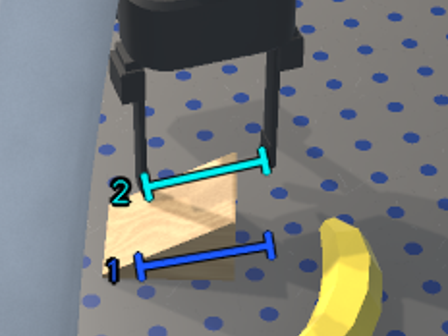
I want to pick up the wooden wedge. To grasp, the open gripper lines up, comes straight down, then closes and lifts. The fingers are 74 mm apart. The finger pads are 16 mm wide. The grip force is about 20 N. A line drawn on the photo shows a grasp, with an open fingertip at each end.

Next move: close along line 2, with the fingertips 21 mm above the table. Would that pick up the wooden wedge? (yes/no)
no
